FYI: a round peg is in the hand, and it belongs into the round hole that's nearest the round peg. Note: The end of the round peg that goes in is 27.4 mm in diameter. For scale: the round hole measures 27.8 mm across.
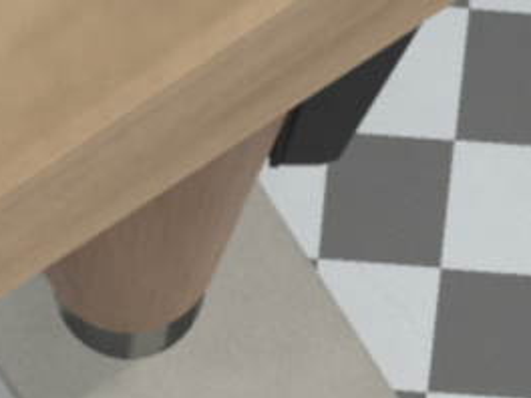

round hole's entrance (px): (129, 282)
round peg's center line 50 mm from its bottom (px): (119, 29)
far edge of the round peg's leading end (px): (133, 166)
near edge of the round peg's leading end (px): (126, 322)
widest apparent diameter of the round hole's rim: 156 px
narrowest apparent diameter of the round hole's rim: 152 px
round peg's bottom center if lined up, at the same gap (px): (130, 254)
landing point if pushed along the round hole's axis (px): (128, 274)
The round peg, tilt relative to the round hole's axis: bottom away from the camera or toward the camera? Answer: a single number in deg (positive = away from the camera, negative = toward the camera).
+1
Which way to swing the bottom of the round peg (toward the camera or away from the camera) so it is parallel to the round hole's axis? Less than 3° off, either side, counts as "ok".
ok
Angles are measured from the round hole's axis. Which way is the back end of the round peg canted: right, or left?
It's canted left.
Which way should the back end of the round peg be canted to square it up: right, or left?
It should be canted right.
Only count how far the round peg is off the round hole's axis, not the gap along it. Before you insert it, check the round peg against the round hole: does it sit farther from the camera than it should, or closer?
Farther
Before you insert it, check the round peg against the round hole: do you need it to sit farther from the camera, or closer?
Closer
